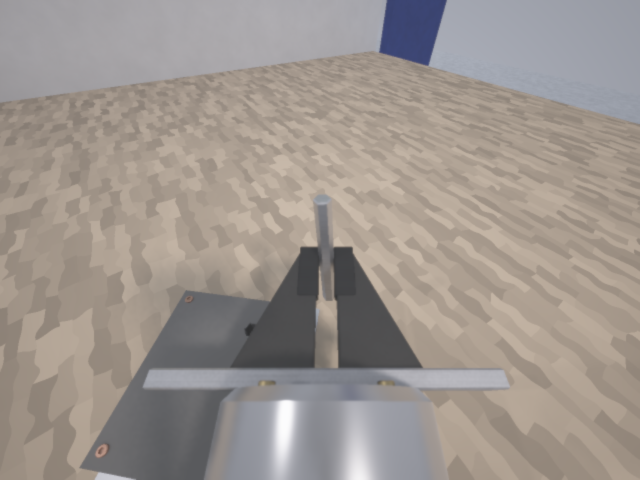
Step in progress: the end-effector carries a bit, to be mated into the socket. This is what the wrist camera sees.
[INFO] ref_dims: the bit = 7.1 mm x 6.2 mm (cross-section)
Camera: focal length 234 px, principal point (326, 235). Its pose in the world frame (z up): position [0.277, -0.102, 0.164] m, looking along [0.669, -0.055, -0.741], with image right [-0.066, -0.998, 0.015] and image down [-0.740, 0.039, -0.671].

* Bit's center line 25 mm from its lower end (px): (327, 269)
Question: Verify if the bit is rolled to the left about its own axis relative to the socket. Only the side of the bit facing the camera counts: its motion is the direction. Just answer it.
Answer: No
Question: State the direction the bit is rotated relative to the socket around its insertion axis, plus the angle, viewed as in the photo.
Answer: counterclockwise, 8°
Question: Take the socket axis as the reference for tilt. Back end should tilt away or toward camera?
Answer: toward
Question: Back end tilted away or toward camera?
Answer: away
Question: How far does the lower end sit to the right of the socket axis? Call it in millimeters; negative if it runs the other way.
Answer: 44
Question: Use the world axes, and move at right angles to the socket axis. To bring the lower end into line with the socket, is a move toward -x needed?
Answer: Yes
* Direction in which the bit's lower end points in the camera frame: [0.05, 0.73, 0.69]
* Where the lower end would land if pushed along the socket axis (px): (329, 297)
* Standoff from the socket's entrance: 0 mm
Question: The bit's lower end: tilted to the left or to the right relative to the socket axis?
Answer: Right
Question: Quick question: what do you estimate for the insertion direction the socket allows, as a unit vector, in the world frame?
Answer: [0.00, 0.00, -1.00]
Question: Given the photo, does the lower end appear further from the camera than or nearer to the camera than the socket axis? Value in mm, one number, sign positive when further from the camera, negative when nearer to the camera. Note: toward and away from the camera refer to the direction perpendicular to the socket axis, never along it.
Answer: 6
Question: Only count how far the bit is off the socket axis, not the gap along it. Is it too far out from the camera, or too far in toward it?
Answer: Too far out from the camera, 6 mm.
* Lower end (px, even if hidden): (329, 296)
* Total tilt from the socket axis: 6°
